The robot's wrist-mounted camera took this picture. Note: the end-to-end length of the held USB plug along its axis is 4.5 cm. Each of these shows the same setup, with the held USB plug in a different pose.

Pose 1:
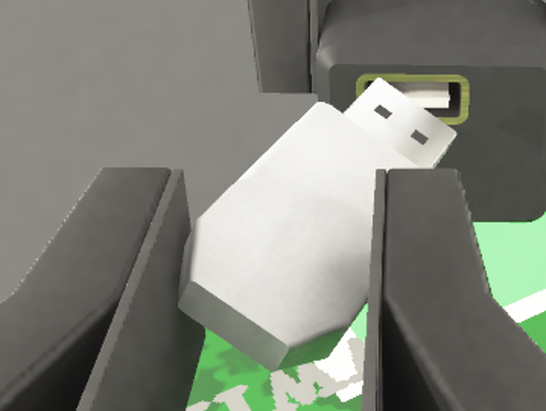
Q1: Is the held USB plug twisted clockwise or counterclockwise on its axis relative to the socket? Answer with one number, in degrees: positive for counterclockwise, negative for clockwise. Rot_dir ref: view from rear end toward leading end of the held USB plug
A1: -27.4

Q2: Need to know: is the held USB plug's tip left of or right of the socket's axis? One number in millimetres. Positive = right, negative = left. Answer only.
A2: 0

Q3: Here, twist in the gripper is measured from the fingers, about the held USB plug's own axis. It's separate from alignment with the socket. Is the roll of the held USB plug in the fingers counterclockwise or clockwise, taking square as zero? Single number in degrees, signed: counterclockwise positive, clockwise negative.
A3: -27.7

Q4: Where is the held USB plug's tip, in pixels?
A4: (411, 117)

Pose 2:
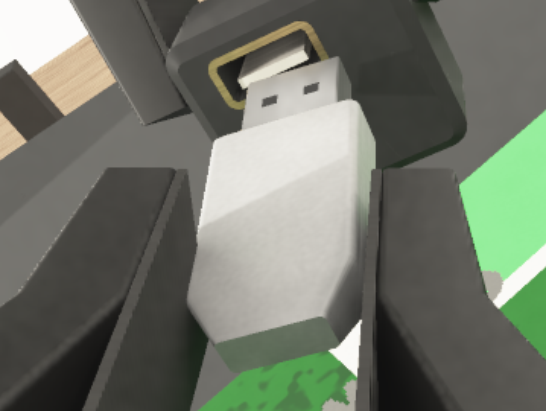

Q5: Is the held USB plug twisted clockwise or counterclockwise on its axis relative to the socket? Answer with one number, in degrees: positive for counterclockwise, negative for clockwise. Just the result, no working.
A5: -6.9

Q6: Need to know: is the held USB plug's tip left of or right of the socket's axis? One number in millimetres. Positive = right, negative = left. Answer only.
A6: +4

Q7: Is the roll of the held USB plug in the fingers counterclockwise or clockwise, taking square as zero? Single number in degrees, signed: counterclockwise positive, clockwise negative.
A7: +18.3

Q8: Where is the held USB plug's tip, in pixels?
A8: (300, 83)

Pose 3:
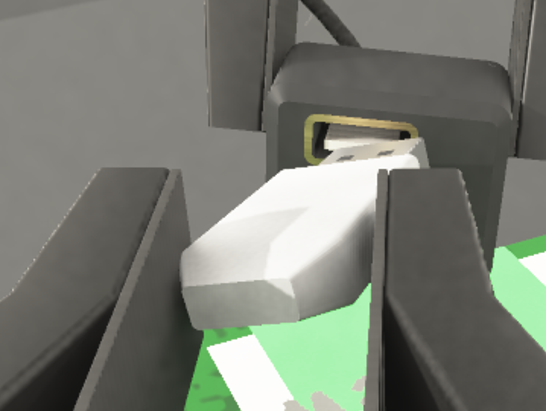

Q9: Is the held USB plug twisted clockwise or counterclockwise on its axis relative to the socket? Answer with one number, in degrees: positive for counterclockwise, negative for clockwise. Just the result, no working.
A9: +17.8

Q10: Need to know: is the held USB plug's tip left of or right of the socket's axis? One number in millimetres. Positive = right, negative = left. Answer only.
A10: +3

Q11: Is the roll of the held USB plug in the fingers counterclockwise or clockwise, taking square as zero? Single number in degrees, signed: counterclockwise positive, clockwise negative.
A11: +12.1

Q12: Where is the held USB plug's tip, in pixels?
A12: (383, 159)
